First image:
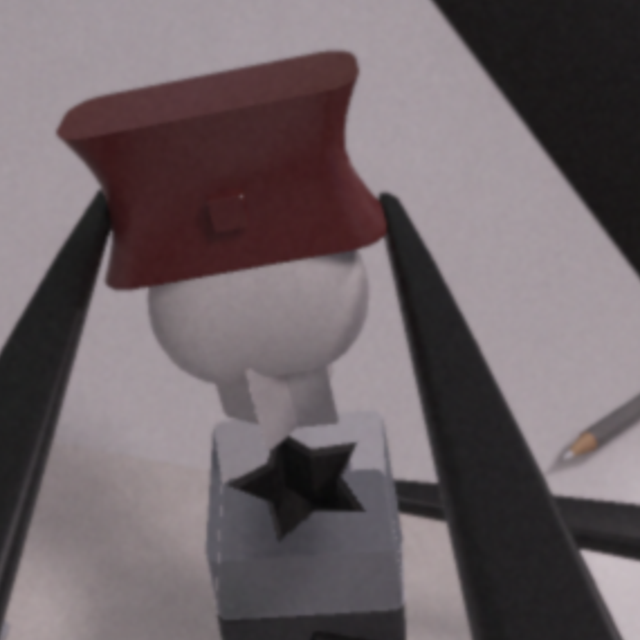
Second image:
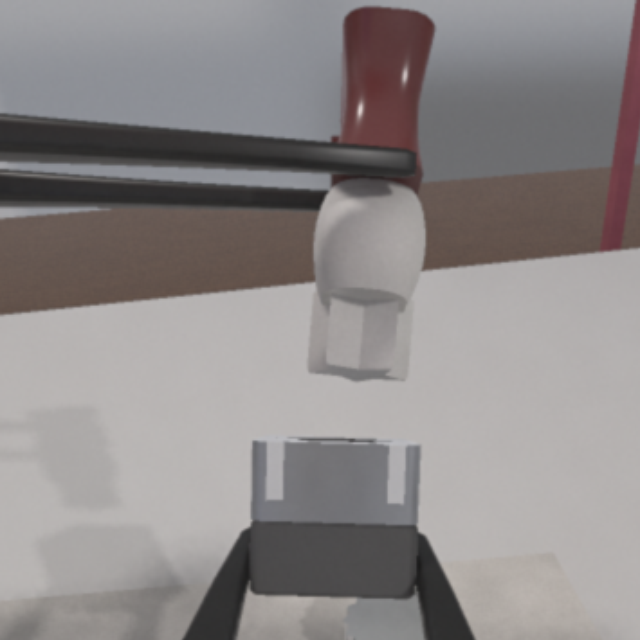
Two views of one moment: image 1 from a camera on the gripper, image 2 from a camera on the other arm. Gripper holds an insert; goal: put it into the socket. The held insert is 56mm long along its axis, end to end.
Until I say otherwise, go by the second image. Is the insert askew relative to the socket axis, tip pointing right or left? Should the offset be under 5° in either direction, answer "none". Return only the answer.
none
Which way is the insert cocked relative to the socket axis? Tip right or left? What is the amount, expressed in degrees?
Left, 3.1°
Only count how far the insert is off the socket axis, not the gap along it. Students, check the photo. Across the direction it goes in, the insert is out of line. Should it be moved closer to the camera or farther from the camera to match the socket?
Closer
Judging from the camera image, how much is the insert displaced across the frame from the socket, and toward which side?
3.6 mm toward the right
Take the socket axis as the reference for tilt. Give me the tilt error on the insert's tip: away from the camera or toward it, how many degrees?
Toward the camera, 6.7°
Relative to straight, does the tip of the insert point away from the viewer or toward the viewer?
toward
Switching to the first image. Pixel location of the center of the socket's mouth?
(300, 479)
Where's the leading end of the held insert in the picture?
(286, 407)
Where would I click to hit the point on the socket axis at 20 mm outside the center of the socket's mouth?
(290, 386)
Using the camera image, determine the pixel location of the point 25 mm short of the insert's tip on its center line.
(253, 278)
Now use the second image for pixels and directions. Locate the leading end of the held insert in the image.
(357, 374)
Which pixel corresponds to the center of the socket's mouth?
(336, 439)
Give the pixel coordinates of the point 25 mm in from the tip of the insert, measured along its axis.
(368, 242)
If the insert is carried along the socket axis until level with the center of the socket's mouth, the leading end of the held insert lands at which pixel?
(355, 440)
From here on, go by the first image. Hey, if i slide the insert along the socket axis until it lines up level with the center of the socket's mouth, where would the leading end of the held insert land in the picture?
(292, 463)
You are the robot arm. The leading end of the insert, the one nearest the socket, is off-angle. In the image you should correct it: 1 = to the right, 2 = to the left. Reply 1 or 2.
2
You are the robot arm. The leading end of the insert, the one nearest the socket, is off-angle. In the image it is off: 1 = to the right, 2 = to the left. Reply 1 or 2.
1
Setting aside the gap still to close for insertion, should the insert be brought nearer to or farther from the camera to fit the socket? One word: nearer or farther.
nearer
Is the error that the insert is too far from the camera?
Yes
